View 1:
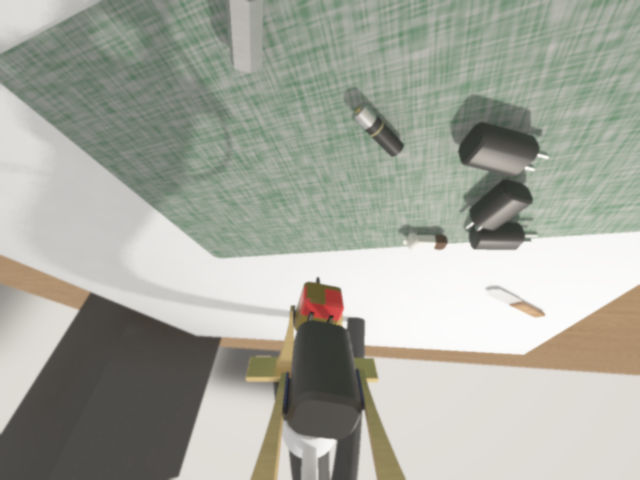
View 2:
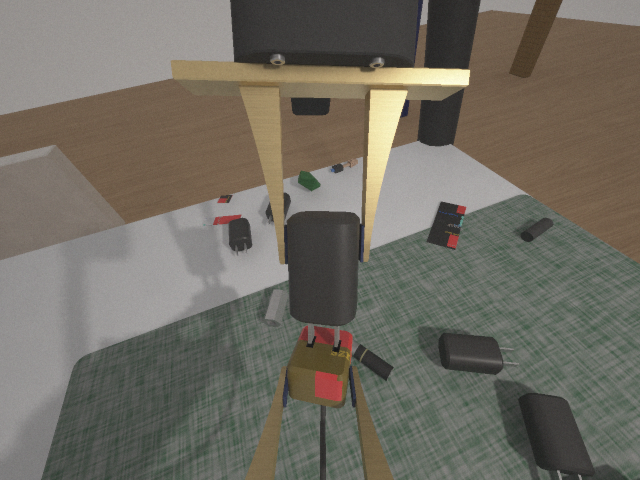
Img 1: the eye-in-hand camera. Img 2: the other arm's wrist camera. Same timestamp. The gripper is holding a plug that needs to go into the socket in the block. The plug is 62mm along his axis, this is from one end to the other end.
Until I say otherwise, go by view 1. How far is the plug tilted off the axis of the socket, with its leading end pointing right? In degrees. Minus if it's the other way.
0
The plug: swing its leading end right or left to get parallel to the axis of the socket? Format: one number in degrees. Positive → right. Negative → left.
0
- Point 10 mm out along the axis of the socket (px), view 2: (324, 326)
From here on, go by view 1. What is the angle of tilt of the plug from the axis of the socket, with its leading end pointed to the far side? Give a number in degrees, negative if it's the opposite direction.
8
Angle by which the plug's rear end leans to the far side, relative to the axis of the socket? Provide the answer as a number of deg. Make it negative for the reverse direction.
-8
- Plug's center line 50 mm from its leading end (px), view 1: (323, 392)
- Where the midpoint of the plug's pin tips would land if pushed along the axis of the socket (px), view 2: (323, 343)
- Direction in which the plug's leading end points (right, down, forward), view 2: [0.00, 0.97, 0.22]
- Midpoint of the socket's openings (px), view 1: (320, 317)
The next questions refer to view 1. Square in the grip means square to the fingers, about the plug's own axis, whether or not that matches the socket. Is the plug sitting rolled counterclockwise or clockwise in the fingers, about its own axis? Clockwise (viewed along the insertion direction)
Clockwise
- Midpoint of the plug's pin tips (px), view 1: (320, 319)
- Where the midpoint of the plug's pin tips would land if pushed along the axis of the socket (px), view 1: (320, 318)
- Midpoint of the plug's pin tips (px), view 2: (323, 341)
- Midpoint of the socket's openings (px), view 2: (323, 343)
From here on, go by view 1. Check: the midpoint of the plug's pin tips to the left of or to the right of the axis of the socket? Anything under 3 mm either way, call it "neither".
neither
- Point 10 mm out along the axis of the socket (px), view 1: (321, 330)
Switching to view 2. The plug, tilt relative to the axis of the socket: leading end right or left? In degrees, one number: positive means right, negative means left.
1
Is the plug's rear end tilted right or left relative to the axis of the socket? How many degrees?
Left, 1 degree
